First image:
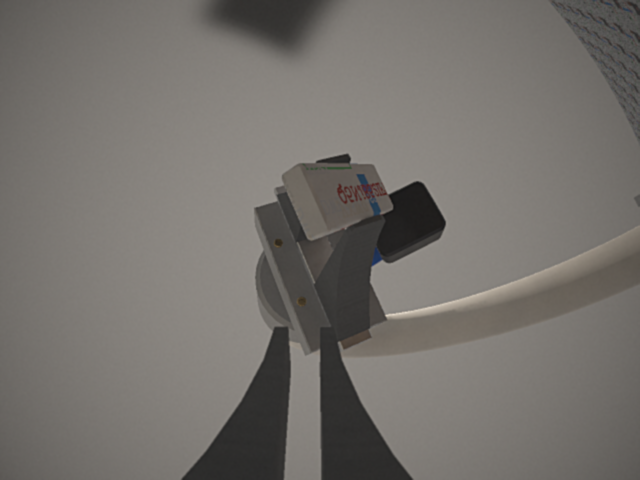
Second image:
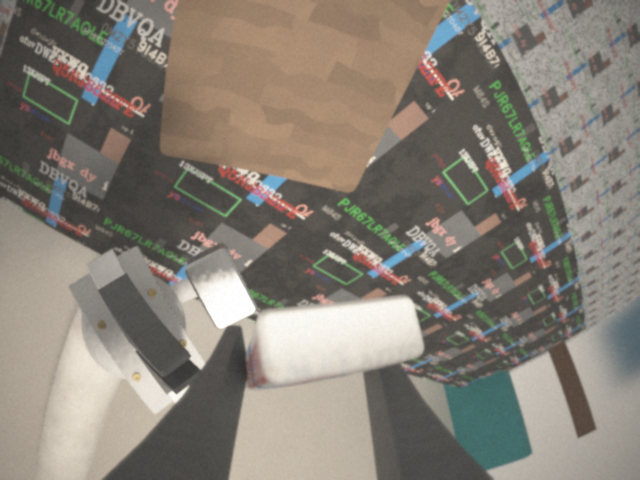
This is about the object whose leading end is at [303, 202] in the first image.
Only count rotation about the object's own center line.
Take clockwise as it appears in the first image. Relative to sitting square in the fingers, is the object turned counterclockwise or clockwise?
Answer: clockwise
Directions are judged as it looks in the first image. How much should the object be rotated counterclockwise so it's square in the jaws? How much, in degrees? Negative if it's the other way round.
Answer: +10
